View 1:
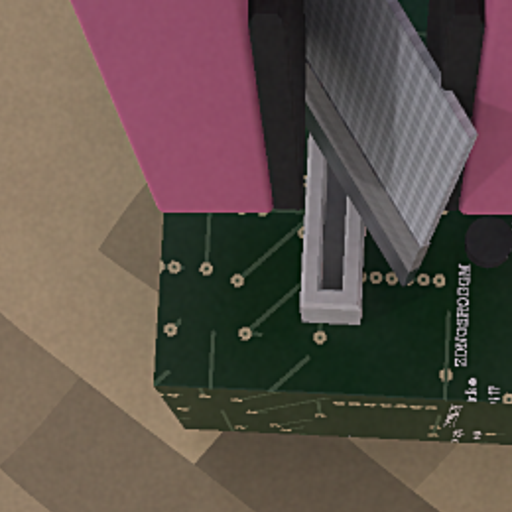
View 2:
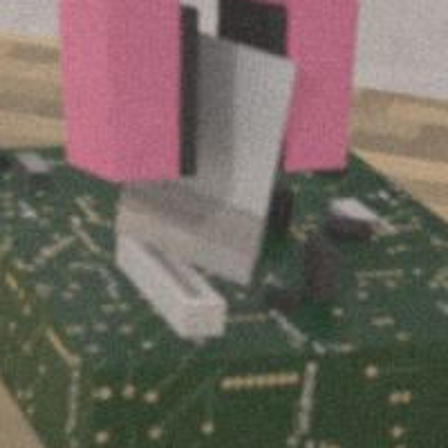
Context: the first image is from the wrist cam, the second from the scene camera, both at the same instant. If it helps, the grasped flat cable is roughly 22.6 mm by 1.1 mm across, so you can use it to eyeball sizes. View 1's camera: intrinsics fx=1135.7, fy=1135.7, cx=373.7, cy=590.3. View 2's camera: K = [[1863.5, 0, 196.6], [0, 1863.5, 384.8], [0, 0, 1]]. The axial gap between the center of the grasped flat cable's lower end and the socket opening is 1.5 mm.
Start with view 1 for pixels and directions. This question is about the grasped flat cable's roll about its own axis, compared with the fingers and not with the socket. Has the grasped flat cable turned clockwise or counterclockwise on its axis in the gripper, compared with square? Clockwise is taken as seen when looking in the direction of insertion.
Counterclockwise
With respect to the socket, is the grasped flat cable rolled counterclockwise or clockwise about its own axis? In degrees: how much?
34 degrees counterclockwise
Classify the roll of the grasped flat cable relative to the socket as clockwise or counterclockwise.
Counterclockwise
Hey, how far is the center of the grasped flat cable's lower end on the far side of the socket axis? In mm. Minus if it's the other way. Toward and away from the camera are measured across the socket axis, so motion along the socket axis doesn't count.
-1.9
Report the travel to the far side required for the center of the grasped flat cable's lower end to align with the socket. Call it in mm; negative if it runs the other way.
1.9
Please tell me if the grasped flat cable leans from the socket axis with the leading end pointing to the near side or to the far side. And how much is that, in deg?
1 degree to the far side
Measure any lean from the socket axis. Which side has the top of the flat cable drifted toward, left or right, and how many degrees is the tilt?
Right, 6°
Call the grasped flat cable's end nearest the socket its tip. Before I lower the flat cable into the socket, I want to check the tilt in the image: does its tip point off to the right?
No
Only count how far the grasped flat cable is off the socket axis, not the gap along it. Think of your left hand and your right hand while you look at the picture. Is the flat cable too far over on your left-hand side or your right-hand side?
It's too far over on the right-hand side.
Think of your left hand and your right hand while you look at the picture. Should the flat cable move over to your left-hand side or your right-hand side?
It should move over to the left-hand side.
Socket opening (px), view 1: (337, 167)
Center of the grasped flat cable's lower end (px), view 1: (345, 181)
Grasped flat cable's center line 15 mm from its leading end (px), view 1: (362, 104)
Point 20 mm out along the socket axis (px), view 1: (333, 55)
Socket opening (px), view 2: (170, 263)
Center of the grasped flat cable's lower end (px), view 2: (182, 258)
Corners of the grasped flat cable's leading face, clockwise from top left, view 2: (114, 232), (119, 231), (252, 285), (247, 286)
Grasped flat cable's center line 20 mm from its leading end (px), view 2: (209, 117)
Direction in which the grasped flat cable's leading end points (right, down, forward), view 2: [-0.18, 0.91, 0.38]
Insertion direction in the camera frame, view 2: [-0.09, 0.90, 0.42]
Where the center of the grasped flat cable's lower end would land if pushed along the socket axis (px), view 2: (181, 268)
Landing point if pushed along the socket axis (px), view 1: (345, 187)
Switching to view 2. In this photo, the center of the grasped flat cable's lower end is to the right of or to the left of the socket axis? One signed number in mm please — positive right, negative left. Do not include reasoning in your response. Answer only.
1.5
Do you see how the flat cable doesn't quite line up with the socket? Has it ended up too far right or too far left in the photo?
It's ended up too far right.
